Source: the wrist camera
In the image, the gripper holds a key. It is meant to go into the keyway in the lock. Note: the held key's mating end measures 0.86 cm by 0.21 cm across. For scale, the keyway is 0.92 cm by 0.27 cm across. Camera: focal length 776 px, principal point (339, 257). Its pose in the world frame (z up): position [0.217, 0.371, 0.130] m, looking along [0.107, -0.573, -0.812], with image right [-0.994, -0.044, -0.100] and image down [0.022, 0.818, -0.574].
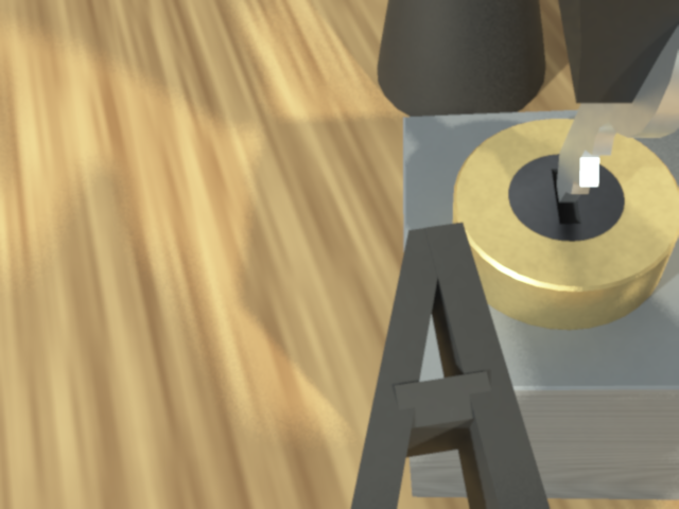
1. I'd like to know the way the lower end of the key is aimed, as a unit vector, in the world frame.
[0.11, -0.14, -0.98]
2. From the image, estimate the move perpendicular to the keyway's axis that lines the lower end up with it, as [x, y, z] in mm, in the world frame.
[0.0, 0.1, 0.0]
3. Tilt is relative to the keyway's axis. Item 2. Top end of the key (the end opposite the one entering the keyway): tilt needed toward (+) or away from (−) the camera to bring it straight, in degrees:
-6°
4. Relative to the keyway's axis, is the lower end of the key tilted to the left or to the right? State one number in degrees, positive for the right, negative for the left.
-8
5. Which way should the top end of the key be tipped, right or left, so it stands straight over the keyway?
It should be tipped left.
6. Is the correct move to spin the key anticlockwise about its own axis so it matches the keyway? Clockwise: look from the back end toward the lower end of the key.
no
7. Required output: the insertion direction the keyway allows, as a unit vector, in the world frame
[0.00, 0.00, -1.00]
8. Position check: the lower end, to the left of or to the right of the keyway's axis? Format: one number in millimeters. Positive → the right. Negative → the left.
0.0
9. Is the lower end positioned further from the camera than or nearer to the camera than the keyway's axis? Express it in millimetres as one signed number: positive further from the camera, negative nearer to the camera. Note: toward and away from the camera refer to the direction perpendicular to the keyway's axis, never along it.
0.1
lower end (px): (566, 193)
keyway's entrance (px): (565, 196)
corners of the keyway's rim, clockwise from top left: (551, 169), (571, 168), (581, 224), (559, 224)
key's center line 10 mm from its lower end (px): (588, 148)
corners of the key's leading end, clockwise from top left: (556, 185), (572, 185), (575, 202), (559, 202)
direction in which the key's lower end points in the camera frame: [0.00, 0.46, 0.89]
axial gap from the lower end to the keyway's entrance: 0.4 mm
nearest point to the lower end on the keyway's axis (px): (566, 193)
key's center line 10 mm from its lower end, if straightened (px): (577, 139)
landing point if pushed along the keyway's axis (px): (565, 195)
